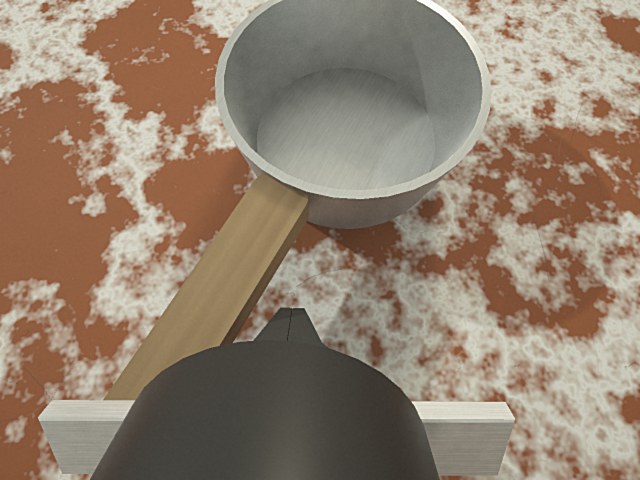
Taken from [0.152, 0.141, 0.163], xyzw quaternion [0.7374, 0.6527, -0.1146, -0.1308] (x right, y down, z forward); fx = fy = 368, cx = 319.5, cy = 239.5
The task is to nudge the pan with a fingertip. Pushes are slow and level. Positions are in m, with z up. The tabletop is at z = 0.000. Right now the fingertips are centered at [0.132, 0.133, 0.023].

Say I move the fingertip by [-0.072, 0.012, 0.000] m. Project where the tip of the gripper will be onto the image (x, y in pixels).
[303, 153]

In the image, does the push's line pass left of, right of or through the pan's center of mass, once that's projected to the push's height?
Left of it

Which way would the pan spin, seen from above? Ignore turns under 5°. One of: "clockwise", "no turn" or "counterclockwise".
clockwise

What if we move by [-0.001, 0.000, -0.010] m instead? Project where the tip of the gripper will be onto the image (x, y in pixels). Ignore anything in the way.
[294, 320]

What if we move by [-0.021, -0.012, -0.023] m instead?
[266, 283]
